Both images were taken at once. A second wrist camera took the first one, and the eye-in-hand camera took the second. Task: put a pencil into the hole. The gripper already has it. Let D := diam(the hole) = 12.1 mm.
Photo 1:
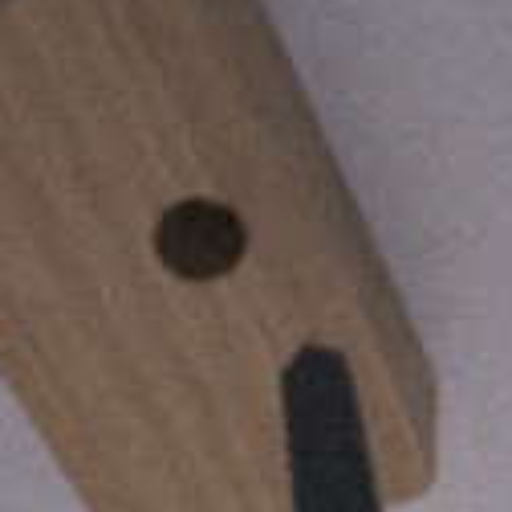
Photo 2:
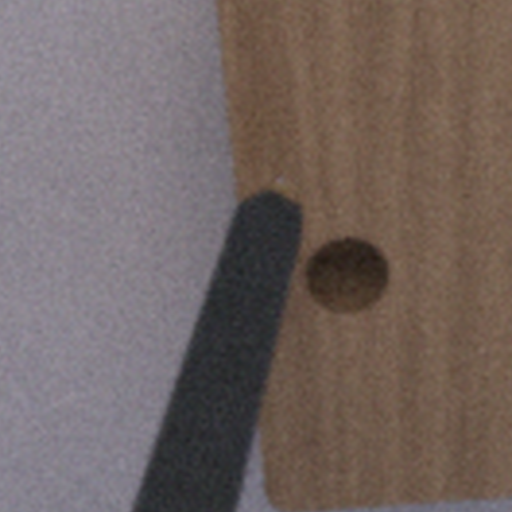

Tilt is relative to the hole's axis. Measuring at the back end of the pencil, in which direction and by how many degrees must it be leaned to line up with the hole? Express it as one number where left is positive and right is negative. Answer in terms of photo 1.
+6°
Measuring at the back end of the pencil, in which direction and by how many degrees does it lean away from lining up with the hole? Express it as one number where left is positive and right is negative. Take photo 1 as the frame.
-6°
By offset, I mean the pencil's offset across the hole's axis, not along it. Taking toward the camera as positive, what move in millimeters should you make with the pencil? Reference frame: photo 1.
7.9 mm
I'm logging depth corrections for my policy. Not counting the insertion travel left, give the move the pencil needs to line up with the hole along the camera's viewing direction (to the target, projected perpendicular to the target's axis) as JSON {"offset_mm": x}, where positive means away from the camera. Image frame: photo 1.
{"offset_mm": -7.9}
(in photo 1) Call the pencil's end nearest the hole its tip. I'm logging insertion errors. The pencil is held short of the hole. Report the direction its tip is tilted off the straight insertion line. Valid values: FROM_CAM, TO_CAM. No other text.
FROM_CAM
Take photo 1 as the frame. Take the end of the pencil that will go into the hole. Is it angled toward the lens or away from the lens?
Away from the lens
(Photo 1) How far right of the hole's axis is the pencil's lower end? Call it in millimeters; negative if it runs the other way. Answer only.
16.8
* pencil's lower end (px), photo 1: [310, 335]
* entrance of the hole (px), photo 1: [199, 239]
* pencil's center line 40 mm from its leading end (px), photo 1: [332, 471]
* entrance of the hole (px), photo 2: [347, 276]
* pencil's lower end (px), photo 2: [281, 181]
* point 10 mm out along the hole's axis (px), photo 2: [354, 302]
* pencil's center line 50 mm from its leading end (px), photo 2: [233, 345]
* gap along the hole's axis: 4.3 mm
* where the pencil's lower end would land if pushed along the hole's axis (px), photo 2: [279, 172]
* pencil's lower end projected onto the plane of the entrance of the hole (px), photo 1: [313, 321]
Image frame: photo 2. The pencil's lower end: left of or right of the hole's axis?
left
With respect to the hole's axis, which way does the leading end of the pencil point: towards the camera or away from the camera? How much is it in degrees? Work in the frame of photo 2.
0°
